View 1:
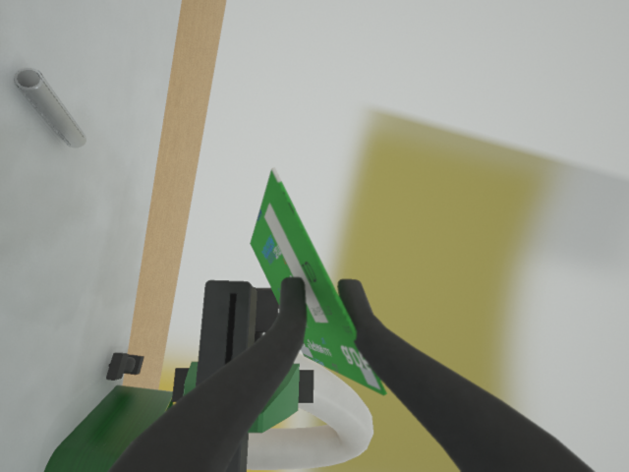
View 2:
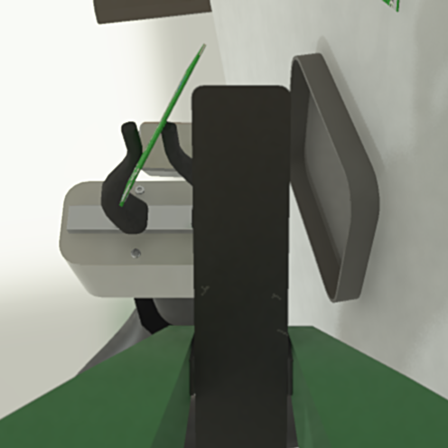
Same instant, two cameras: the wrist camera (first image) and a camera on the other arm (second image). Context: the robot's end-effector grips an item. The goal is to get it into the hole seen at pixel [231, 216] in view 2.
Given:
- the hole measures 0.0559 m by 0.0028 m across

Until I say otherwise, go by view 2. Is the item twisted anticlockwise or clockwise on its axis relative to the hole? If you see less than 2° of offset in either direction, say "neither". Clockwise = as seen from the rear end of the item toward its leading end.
Anticlockwise
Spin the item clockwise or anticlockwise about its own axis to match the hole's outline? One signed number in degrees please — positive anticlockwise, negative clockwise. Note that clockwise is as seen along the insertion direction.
-28.6
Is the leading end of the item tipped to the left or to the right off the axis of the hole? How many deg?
8.1° right
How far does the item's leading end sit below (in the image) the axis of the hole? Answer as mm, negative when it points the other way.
-26
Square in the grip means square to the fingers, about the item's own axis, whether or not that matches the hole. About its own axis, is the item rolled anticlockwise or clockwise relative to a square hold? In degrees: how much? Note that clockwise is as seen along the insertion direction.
28.6° anticlockwise
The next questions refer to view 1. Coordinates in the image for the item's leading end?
x=277, y=298
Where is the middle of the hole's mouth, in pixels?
x=228, y=356
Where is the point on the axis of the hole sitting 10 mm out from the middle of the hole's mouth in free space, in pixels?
x=225, y=358
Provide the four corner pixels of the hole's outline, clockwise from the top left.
x=230, y=293, x=236, y=293, x=226, y=424, x=220, y=424
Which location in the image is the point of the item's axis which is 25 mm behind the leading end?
x=285, y=294
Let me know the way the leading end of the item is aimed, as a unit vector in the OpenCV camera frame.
[-0.22, 0.21, 0.95]
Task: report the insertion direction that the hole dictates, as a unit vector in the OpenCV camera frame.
[-0.08, 0.23, 0.97]
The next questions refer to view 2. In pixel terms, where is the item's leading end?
x=162, y=125
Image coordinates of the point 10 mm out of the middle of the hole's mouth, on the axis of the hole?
x=232, y=212
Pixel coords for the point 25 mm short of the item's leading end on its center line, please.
x=160, y=126
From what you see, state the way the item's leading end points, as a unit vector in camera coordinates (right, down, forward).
[0.14, 0.16, -0.98]
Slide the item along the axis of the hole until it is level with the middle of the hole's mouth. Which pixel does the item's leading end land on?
x=157, y=125
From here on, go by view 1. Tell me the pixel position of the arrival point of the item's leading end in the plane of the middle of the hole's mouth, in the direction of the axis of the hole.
x=277, y=300
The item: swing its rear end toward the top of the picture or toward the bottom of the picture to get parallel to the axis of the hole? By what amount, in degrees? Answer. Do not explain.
0.5° up
